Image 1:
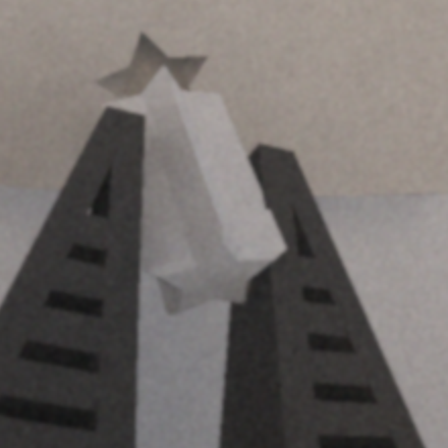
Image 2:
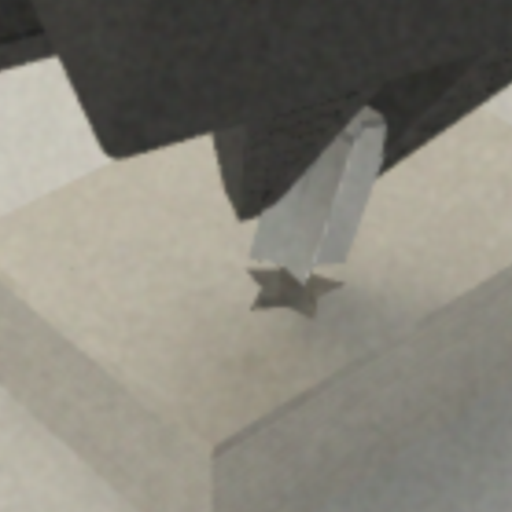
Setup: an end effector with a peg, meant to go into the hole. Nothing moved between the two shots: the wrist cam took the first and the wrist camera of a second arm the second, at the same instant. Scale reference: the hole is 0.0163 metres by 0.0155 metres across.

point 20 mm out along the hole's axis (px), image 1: (169,167)
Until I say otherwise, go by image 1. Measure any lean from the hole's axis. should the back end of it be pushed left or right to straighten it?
left
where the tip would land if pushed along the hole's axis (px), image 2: (291,286)
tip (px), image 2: (292,252)
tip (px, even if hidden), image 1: (159,110)
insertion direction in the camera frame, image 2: [-0.01, 0.71, 0.71]
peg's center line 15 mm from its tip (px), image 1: (186,192)
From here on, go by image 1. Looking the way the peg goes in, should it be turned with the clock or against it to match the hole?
Against it
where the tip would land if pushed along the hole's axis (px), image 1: (154,85)
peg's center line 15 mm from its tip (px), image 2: (317,177)
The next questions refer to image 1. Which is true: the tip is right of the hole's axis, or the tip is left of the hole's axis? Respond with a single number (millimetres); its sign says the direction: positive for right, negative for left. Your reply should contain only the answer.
0.0
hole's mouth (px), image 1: (154,85)
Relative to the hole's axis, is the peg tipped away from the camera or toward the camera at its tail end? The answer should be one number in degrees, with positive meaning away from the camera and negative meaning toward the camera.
11
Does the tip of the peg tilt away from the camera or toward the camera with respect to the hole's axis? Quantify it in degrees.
toward, 11°
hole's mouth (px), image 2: (291,286)
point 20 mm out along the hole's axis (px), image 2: (295,183)
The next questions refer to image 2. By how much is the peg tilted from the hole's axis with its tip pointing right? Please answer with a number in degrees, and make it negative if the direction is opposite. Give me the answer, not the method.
-12
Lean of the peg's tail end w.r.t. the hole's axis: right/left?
right
